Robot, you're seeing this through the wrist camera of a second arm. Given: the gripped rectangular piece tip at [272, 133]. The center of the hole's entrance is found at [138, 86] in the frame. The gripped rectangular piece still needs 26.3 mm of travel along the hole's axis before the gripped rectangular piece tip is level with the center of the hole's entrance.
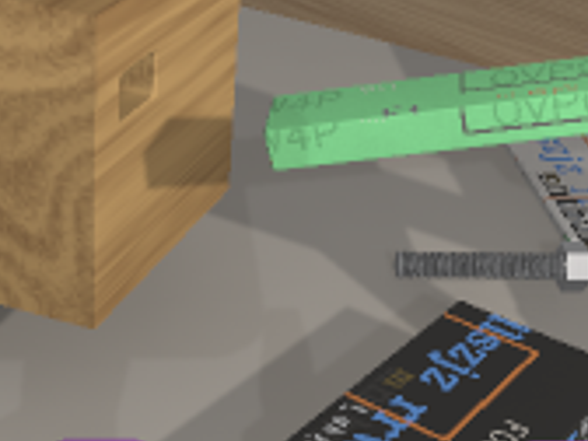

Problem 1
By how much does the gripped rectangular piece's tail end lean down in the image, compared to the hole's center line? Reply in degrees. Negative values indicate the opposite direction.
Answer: -19
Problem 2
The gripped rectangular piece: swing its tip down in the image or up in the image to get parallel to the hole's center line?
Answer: up
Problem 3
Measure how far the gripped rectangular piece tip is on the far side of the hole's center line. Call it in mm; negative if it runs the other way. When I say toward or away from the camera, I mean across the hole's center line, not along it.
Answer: -5.7
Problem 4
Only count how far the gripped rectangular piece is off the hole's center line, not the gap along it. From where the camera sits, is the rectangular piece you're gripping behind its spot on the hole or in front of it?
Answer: In front
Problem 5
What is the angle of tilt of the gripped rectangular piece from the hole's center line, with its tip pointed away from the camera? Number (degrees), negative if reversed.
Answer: -5
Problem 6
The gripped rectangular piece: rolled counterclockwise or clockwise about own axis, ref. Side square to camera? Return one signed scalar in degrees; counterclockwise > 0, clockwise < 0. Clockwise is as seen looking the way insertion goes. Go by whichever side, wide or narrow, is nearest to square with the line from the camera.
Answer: 27
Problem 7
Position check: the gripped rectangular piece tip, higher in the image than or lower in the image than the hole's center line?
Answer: lower
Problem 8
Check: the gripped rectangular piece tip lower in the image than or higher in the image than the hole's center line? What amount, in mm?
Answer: lower, 2.7 mm
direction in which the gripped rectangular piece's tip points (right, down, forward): [-0.98, 0.11, 0.17]
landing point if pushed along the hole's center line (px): [121, 99]
